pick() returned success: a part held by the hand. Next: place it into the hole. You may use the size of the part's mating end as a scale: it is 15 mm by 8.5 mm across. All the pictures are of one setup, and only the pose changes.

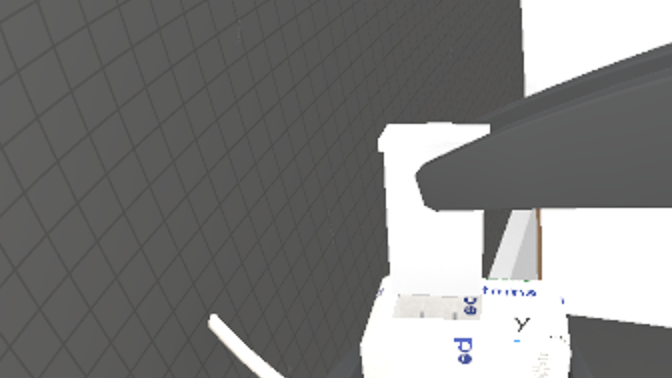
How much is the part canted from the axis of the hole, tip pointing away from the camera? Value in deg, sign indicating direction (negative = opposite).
0
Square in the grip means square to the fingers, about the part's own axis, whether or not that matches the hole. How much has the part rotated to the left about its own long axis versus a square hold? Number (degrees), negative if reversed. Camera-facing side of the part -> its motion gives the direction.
0
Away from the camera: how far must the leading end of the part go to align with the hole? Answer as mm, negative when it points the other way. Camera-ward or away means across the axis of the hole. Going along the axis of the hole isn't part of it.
0
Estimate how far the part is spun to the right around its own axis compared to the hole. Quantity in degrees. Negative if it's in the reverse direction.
0

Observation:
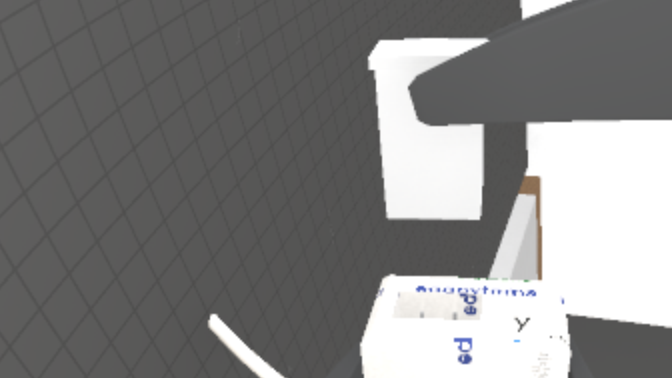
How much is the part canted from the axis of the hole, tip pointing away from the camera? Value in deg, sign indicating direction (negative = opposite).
+8
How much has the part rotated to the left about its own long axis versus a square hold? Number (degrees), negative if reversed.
0
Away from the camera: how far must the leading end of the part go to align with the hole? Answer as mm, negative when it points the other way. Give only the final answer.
-2
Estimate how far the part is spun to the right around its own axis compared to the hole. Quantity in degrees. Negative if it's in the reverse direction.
0

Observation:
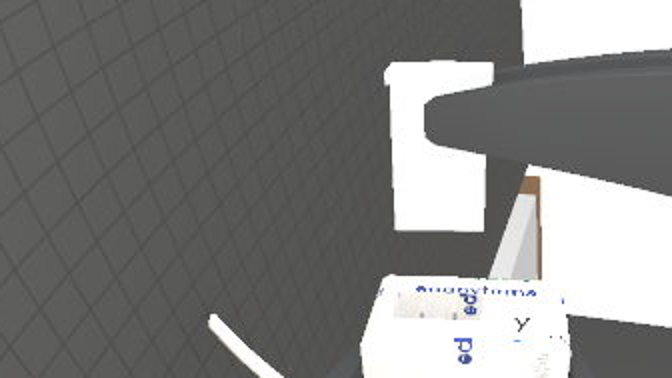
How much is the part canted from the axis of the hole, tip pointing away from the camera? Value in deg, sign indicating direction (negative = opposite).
0
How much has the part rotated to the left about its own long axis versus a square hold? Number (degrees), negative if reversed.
-1
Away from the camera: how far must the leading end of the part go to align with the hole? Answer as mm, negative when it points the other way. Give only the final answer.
-6
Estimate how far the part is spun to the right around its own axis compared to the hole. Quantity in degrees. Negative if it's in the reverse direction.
+1

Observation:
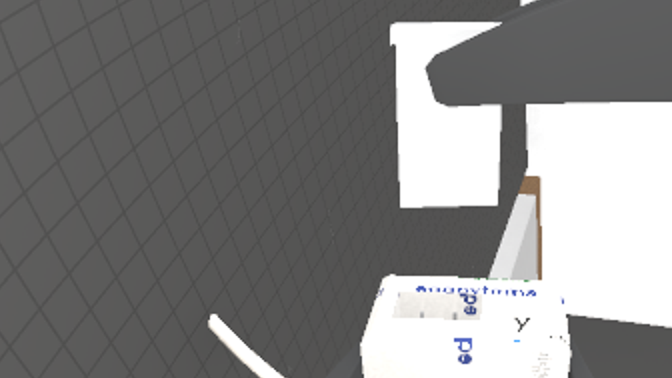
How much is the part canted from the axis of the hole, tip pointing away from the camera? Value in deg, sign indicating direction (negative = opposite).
0
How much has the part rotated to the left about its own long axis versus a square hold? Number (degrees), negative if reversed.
-8
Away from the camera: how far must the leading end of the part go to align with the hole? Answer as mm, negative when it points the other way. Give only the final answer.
+1
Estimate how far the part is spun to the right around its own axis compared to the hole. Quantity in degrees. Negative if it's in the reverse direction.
+8

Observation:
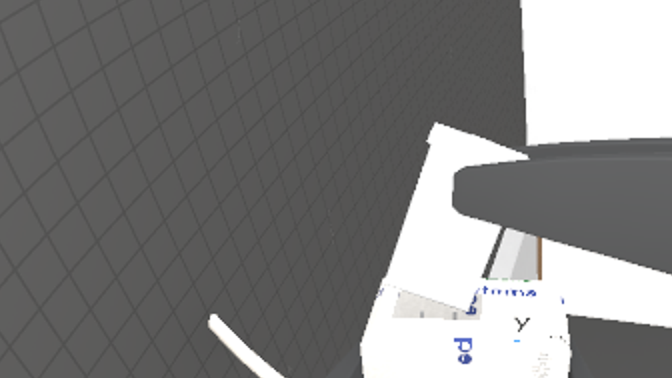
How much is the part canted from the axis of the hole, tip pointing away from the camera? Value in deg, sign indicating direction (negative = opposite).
-6
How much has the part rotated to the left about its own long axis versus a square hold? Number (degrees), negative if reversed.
0
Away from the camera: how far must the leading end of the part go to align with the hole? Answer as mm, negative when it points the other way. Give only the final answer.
-1
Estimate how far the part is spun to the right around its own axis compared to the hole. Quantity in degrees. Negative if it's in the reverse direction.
0

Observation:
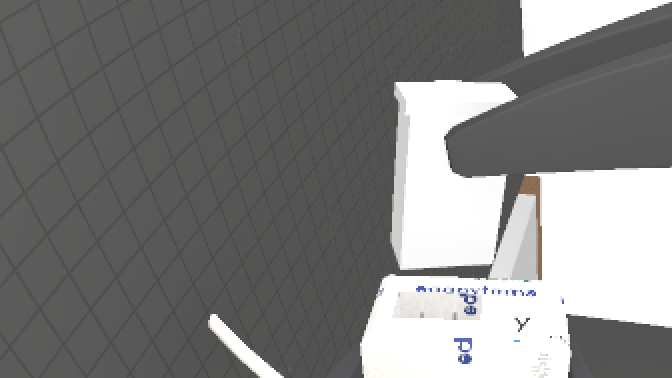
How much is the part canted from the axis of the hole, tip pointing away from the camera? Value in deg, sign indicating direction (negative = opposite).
+5
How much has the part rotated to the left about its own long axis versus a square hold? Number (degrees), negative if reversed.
0
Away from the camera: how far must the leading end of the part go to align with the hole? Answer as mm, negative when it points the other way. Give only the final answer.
+4
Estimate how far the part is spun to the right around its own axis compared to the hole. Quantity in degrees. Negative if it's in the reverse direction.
+19

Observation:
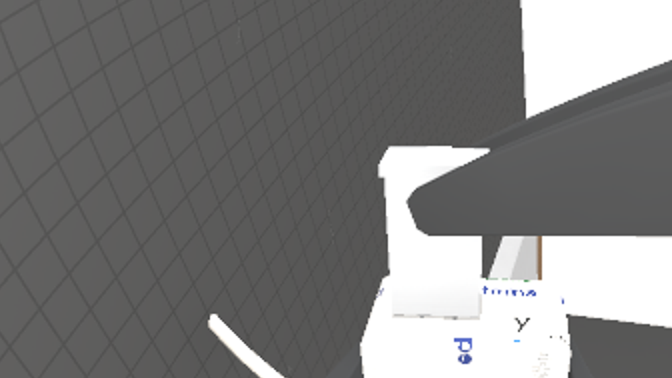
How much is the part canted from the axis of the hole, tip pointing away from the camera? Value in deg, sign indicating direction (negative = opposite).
0
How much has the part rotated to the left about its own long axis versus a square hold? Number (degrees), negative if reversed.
-11
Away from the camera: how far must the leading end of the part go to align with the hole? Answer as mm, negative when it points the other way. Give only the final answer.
0
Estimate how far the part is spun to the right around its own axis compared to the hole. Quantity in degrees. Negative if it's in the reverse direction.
0

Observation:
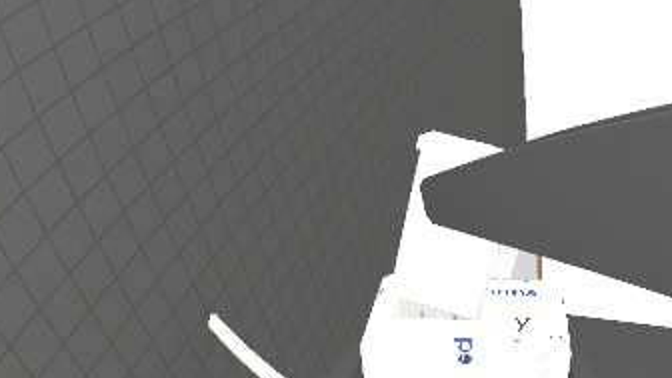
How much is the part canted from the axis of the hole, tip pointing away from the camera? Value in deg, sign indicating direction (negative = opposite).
-8
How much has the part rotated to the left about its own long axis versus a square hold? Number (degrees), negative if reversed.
-27
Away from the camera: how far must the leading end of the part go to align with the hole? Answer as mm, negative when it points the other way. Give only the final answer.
+2
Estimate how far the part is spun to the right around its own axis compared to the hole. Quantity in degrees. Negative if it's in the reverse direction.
-9
